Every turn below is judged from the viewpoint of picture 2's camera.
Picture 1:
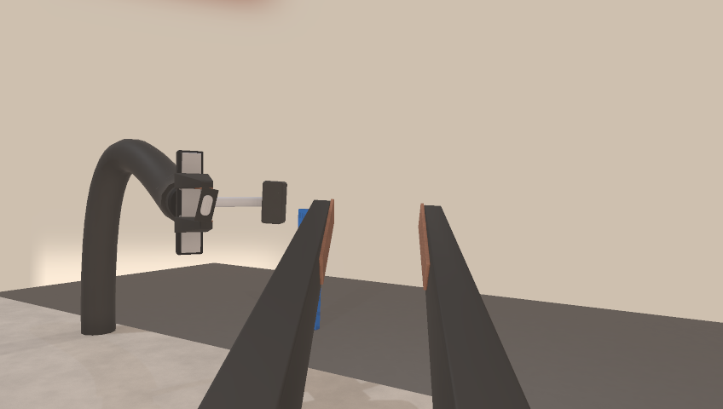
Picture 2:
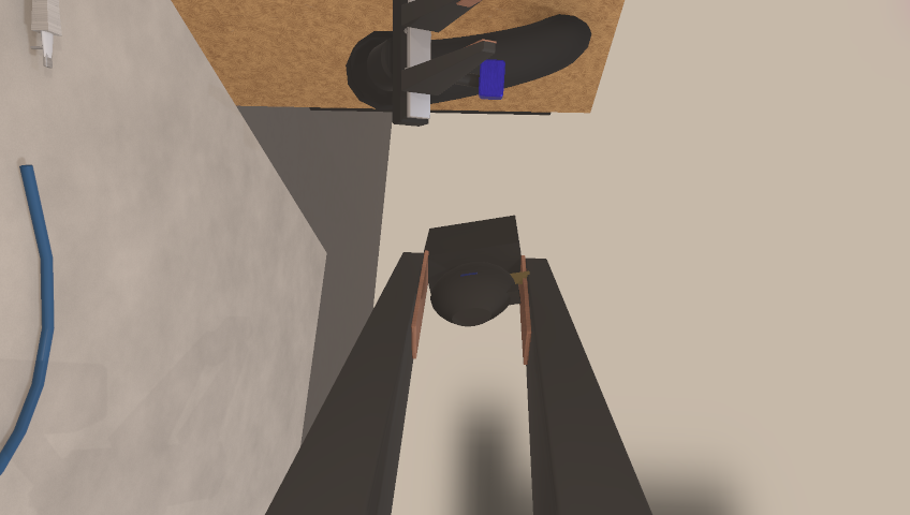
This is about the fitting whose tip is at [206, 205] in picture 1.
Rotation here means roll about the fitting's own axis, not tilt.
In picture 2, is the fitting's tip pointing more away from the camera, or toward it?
Away
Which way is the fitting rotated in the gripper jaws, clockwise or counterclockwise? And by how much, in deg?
12.3° counterclockwise
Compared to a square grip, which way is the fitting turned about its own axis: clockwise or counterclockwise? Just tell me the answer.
Counterclockwise
